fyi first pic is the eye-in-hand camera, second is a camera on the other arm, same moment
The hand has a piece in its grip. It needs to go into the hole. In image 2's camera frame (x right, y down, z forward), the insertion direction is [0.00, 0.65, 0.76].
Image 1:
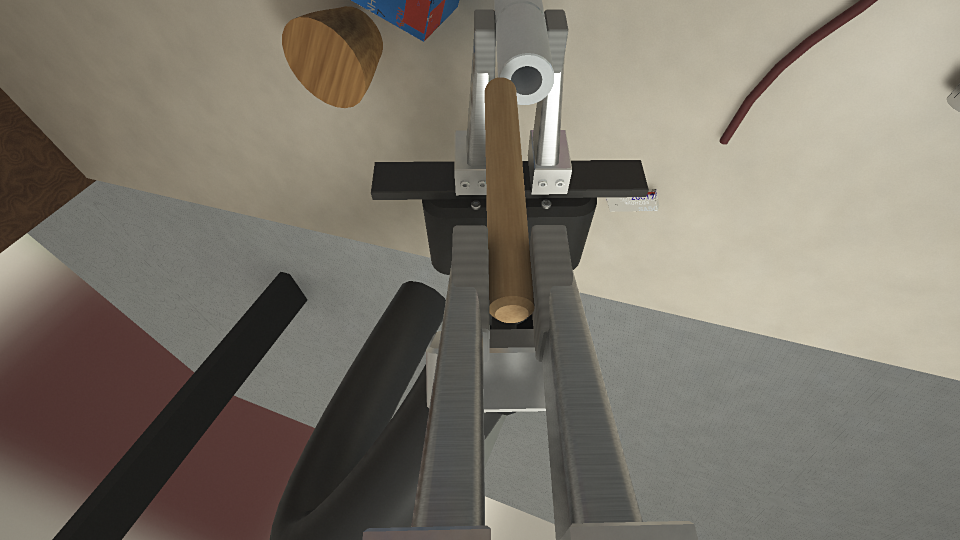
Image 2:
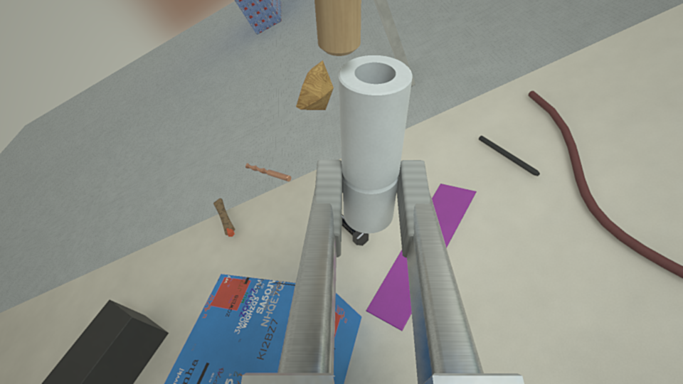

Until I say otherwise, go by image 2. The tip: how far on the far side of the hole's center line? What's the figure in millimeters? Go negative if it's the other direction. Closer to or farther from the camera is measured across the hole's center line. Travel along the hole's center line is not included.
0.5

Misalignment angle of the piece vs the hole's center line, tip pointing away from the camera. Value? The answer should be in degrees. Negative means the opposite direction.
0
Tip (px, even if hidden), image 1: (500, 89)
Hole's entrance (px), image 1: (526, 81)
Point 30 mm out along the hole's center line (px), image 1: (532, 141)
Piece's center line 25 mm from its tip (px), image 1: (502, 141)
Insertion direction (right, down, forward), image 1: [-0.02, -0.81, 0.59]
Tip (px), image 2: (339, 48)
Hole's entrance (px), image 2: (375, 72)
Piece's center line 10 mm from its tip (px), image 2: (337, 1)
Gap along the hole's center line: 5.7 mm
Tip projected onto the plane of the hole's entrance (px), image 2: (340, 71)
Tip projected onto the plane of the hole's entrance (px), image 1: (499, 79)
